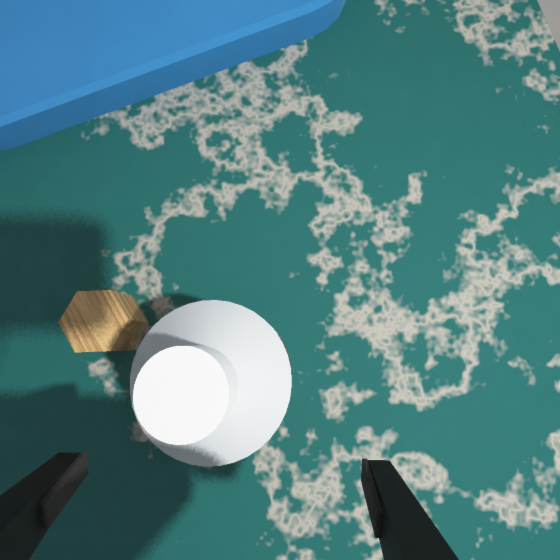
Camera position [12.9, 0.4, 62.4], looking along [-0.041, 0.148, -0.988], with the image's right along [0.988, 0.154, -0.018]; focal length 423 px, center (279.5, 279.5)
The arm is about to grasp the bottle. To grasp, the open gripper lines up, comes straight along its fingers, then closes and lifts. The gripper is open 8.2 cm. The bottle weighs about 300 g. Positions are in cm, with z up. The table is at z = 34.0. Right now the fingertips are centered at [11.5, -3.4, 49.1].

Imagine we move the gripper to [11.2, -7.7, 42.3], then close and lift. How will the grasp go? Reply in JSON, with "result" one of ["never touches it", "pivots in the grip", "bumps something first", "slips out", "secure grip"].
{"result": "never touches it"}

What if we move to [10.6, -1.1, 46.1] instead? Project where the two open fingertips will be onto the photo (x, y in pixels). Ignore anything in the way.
[114, 373] and [330, 378]

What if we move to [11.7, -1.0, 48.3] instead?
[119, 380] and [371, 385]
